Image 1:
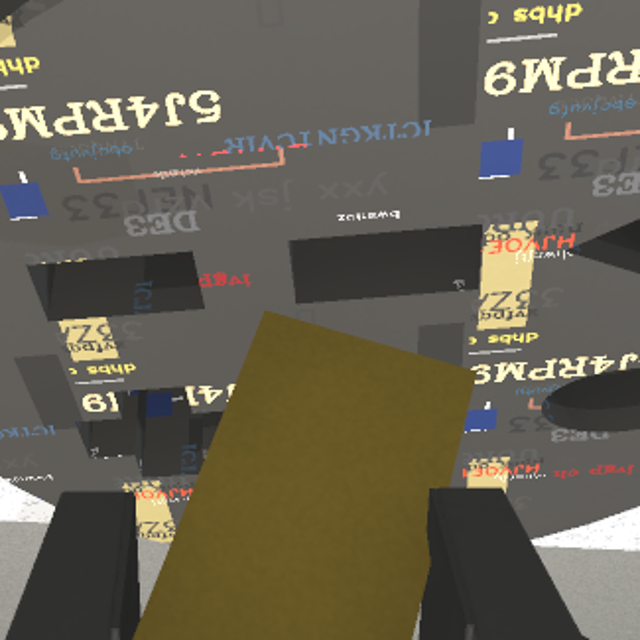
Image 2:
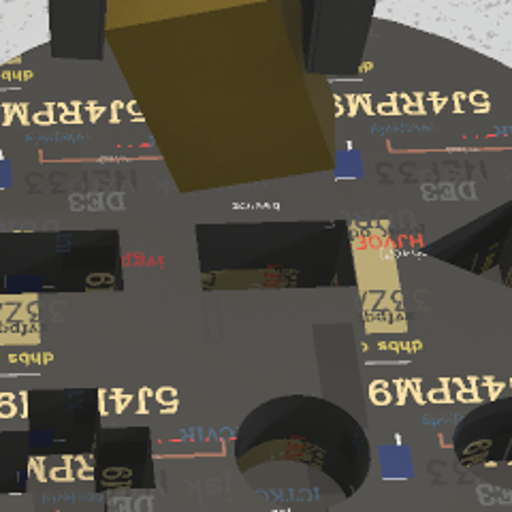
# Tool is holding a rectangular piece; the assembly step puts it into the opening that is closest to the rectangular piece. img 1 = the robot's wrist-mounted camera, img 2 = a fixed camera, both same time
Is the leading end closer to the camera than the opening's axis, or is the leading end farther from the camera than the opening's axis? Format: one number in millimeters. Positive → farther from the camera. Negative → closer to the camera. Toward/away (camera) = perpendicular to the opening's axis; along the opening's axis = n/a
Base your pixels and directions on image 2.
4.3

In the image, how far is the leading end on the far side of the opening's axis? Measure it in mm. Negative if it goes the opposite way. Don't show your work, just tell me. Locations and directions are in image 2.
4.3

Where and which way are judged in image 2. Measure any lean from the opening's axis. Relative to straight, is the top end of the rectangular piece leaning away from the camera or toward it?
It leans 7 degrees toward the camera.

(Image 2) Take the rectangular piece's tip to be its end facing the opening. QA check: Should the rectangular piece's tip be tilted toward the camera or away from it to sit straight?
The tip should be tilted 7° toward the camera.

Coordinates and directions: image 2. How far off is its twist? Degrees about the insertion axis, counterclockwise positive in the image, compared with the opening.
-7

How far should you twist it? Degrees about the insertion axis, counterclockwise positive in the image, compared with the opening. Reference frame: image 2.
+7
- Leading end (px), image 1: (364, 370)
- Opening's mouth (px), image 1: (385, 265)
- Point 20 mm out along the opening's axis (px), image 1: (404, 400)
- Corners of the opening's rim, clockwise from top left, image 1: (287, 240), (482, 224), (478, 289), (295, 304)
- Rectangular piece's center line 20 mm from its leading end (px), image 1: (311, 534)
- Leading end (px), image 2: (257, 146)
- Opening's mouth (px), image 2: (275, 255)
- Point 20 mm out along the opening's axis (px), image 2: (291, 172)
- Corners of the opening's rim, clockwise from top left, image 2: (194, 224), (346, 219), (356, 286), (202, 290)
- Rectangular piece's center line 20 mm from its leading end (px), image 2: (223, 64)
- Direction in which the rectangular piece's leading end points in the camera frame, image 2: [0.32, 0.44, 0.84]
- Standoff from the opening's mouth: 19.3 mm
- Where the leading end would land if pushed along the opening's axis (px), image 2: (243, 227)
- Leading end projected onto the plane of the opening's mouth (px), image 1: (349, 239)
